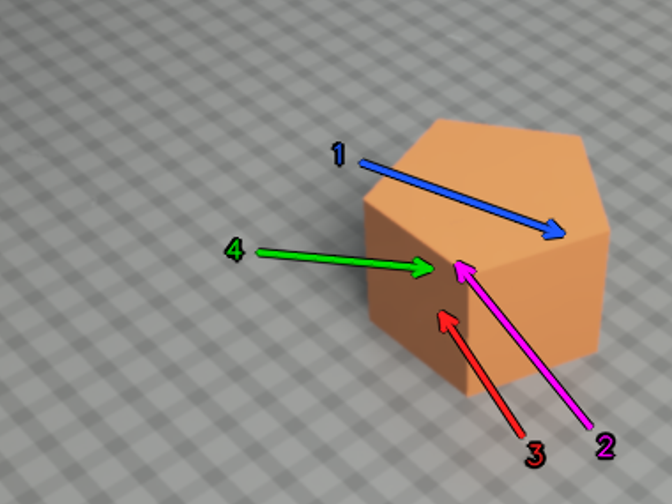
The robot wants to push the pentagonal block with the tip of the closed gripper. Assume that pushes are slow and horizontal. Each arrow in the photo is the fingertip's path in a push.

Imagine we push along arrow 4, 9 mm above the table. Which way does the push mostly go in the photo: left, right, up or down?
right

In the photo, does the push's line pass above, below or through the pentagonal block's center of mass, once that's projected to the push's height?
Through it

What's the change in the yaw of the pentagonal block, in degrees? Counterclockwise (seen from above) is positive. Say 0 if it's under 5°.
0
